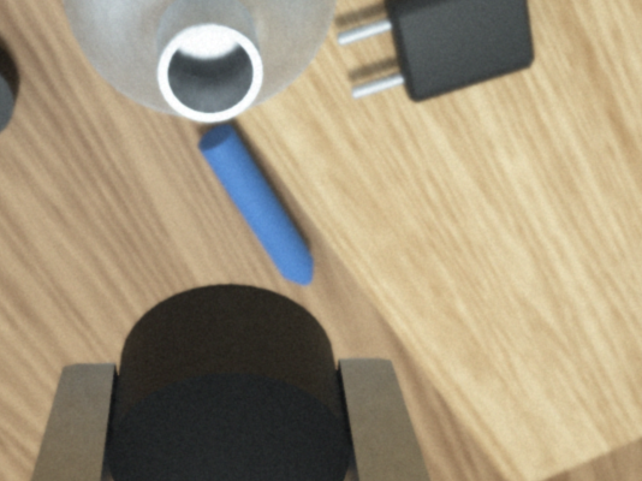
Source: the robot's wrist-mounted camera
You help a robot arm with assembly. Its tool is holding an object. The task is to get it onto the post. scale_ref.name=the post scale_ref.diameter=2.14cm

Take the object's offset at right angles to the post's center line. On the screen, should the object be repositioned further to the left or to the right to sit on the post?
It should be repositioned further to the right.

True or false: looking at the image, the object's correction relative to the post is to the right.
True

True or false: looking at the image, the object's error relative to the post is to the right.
False

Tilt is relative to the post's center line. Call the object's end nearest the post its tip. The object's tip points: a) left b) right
b

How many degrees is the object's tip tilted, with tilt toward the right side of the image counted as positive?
2.6°

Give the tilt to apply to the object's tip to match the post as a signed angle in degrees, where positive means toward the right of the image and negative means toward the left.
-2.6°

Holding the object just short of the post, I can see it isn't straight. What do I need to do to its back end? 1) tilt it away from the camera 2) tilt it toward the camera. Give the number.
1

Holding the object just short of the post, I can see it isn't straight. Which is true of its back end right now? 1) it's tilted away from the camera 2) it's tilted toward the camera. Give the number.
2

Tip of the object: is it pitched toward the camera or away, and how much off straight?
Away, 1.5°

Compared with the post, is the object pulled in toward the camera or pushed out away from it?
Pushed out

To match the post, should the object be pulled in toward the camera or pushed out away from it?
Pulled in
